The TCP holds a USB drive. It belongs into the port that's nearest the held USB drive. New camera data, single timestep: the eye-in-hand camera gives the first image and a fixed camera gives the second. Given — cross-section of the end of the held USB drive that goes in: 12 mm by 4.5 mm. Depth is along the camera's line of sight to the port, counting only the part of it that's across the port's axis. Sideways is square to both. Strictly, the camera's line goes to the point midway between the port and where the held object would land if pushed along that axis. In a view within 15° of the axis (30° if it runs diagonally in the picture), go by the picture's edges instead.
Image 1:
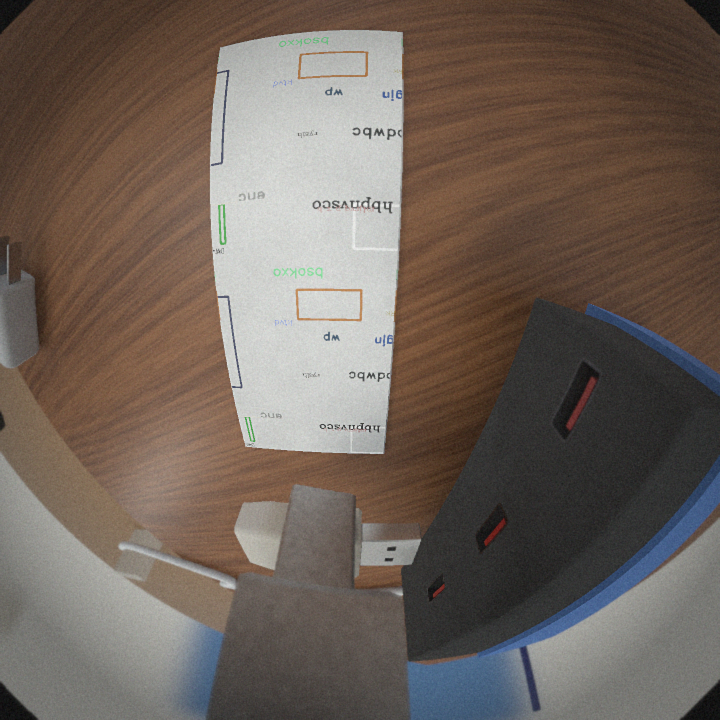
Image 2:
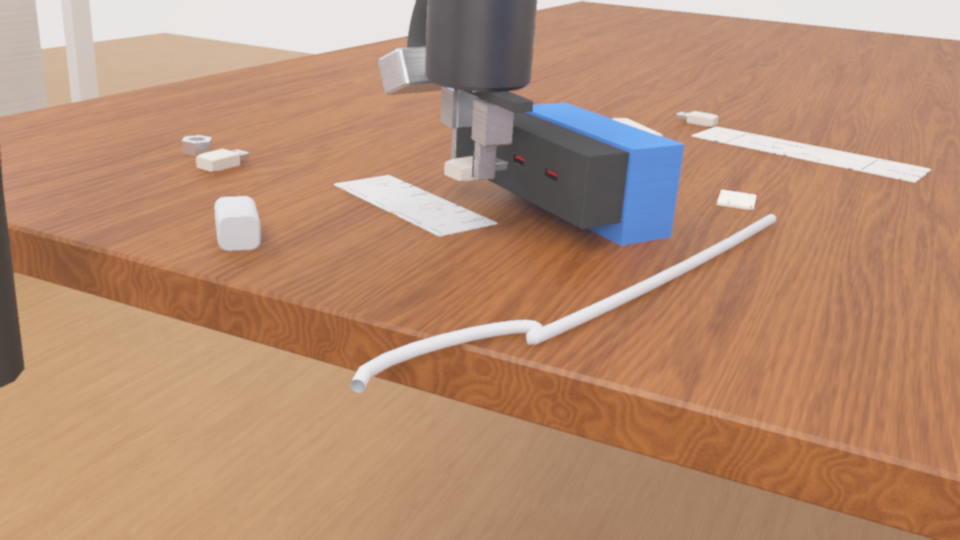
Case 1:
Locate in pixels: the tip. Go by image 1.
(415,544)
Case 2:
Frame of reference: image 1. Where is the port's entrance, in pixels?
(490,529)
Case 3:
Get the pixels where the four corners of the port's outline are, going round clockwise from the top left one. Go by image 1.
(500,504), (507,522), (480,553), (475,535)
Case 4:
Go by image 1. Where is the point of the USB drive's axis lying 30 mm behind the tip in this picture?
(276,538)
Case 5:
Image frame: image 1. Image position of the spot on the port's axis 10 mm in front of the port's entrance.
(450,531)
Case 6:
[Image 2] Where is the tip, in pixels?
(501,163)
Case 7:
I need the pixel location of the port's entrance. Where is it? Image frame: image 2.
(518,159)
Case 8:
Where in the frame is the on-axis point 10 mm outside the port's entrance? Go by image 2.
(504,161)
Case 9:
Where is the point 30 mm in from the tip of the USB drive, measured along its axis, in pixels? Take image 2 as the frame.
(462,169)
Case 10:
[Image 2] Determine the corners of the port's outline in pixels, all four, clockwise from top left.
(513,153), (524,158), (523,166), (512,161)
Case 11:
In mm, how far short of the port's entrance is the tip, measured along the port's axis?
16.1 mm
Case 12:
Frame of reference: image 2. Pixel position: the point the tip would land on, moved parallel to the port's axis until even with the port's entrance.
(523,161)
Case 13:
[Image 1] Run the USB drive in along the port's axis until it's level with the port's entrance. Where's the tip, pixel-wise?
(480,543)
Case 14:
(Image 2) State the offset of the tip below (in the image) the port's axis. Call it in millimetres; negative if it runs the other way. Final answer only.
1.1
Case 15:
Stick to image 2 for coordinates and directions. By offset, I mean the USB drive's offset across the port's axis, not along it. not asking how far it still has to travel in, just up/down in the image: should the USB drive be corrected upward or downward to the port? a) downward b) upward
b
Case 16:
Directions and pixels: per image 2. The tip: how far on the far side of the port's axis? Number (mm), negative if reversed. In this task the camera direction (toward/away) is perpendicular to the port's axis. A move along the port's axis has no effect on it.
-5.1
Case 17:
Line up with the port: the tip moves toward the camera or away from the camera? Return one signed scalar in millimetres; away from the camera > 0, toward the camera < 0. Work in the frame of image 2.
5.1
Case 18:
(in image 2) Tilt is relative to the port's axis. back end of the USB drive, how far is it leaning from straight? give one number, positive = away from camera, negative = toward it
-7.7°
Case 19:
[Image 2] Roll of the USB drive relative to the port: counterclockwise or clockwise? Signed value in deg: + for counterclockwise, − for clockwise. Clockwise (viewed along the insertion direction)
0.0
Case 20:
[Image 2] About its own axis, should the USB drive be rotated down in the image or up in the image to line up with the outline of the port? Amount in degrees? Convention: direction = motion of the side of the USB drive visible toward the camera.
0.0°
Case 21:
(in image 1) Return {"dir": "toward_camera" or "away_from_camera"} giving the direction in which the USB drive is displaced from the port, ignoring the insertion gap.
{"dir": "away_from_camera"}
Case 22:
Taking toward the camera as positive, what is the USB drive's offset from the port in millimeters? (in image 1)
-4.2 mm
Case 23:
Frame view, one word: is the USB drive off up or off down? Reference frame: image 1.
down
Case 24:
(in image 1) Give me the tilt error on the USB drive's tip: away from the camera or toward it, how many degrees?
Toward the camera, 7.1°
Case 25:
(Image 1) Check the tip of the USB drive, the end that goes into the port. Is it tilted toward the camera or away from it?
Toward the camera
